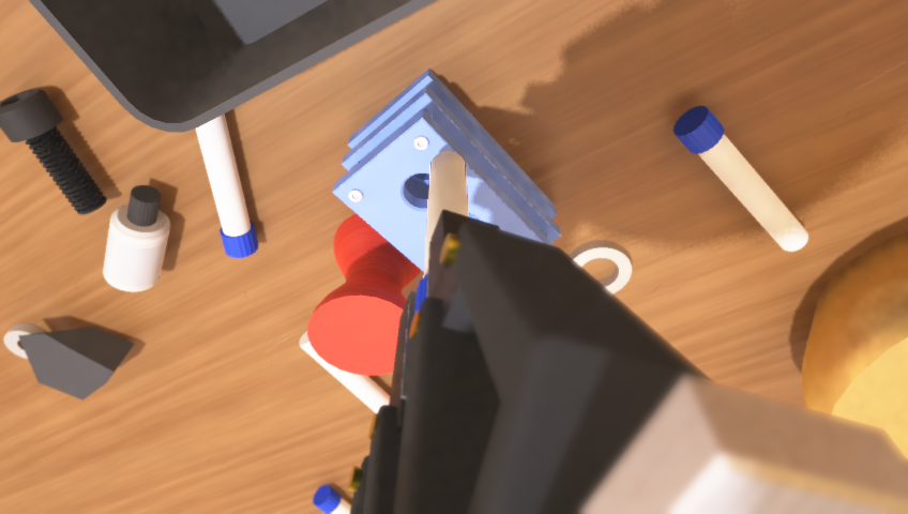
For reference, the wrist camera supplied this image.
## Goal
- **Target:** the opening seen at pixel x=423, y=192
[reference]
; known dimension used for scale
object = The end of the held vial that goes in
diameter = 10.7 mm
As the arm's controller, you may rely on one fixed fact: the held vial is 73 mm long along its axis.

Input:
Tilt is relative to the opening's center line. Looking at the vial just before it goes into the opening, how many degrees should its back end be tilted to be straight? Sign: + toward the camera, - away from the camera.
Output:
-5°

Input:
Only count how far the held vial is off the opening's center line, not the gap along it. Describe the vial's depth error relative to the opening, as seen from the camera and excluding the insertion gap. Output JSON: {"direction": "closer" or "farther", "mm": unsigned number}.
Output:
{"direction": "closer", "mm": 14.0}

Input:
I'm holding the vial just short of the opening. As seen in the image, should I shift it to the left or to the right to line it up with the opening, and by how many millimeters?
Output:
To the left, 6.8 mm

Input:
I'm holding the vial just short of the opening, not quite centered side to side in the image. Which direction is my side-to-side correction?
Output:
Leftward.
